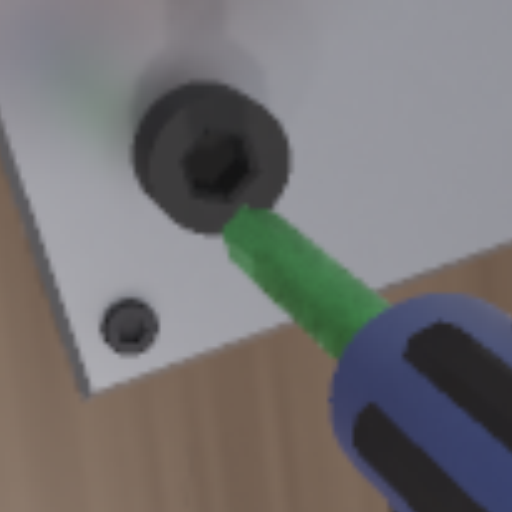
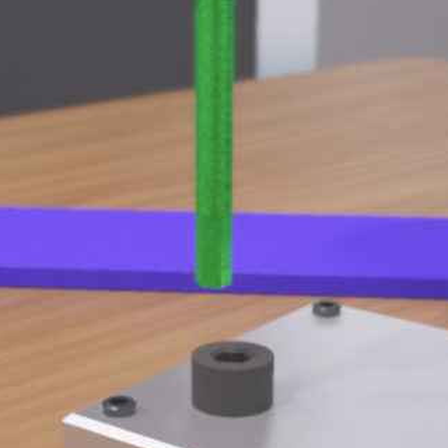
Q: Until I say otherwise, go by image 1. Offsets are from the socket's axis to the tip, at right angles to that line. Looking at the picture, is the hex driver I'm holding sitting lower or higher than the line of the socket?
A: lower
